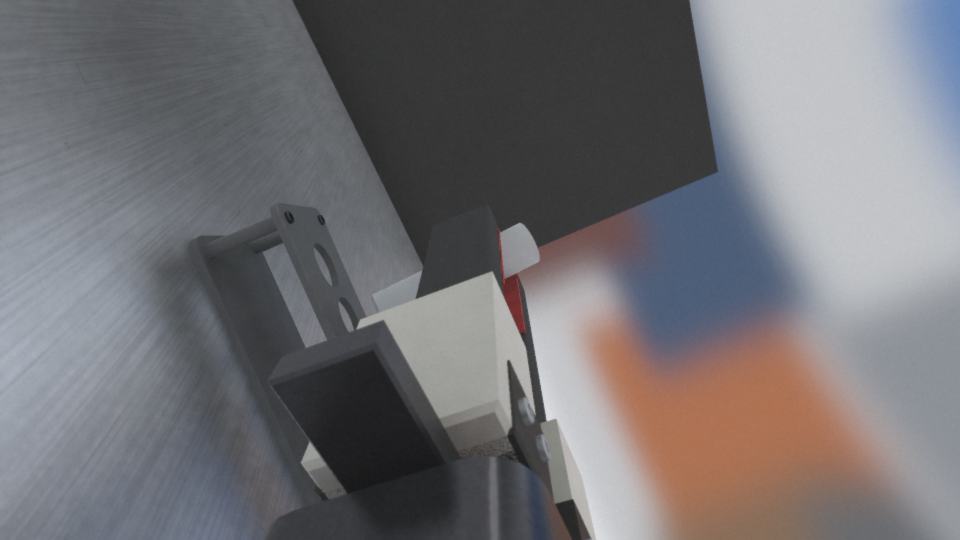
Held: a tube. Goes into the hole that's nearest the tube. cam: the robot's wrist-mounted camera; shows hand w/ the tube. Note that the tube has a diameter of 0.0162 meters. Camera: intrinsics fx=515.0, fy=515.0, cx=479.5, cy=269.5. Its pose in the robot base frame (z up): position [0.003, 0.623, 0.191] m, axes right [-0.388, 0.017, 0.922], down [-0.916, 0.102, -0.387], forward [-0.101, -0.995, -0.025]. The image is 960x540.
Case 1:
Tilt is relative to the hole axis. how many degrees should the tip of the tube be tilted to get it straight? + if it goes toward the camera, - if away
-11°

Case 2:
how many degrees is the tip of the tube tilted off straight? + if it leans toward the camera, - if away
+11°

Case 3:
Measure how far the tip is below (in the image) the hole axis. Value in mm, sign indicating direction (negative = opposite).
3.3

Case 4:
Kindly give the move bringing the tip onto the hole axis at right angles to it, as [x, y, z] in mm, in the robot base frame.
[3.3, -0.2, 0.0]

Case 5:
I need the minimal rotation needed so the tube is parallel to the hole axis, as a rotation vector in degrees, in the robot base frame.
[-11, -3, 0]

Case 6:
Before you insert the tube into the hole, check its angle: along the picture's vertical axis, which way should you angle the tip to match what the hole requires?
Up

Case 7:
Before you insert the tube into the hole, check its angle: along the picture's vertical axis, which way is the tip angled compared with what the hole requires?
Down

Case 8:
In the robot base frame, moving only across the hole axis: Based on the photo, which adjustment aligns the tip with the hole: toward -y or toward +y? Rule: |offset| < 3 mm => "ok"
ok
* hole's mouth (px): (350, 318)
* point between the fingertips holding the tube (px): (479, 260)
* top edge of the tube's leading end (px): (370, 298)
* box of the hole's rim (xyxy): [338, 296, 361, 341]
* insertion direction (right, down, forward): [-0.92, 0.39, 0.02]
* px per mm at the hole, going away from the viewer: 0.8
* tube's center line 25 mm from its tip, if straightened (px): (445, 289)
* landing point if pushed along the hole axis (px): (354, 327)
